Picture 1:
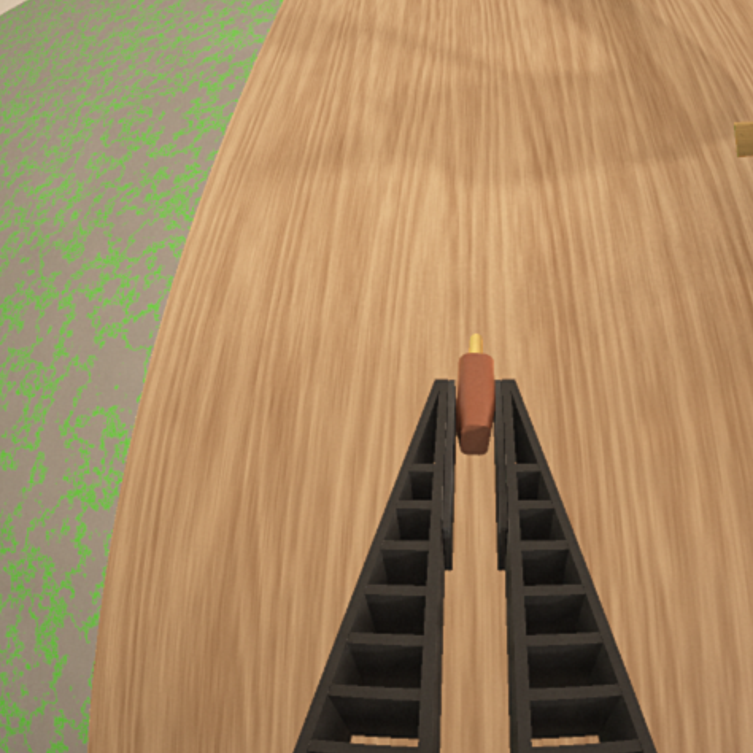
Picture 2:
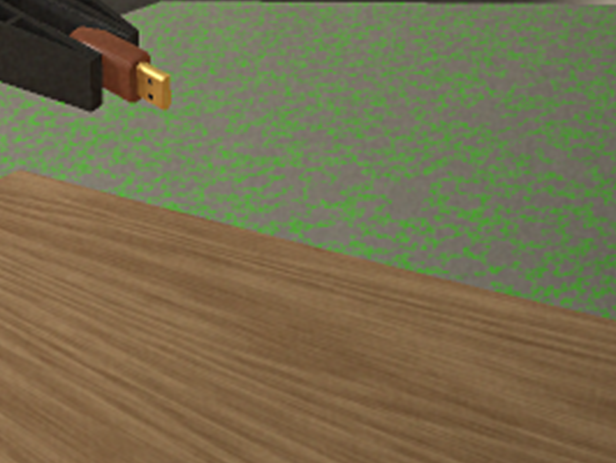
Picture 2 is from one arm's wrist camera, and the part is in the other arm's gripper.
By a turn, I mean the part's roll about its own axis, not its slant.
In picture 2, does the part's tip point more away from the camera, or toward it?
Toward
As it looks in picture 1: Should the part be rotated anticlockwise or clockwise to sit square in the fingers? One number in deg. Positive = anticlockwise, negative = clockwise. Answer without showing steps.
5
